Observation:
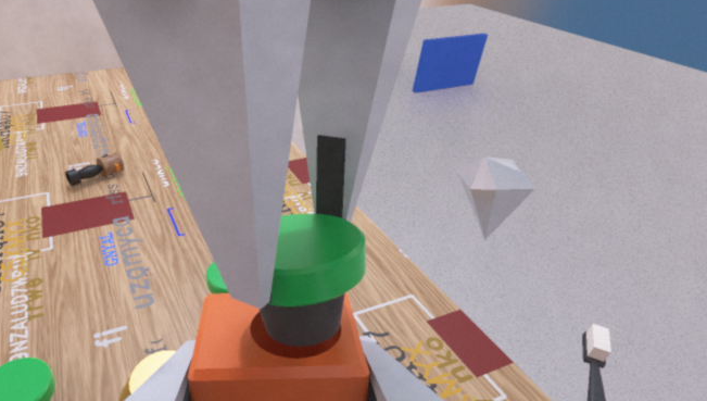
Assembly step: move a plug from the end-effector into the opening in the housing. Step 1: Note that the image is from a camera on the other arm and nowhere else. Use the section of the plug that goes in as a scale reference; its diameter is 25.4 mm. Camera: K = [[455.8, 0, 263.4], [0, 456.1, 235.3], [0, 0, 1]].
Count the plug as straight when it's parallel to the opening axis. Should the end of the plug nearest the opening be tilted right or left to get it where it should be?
left
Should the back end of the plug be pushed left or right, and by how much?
Right, 4.6°
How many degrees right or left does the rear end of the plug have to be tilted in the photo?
4.6° right.
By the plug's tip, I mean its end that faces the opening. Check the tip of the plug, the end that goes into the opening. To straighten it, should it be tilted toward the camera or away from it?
Away from it
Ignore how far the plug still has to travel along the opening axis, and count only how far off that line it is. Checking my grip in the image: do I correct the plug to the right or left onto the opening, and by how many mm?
Left, 2.1 mm
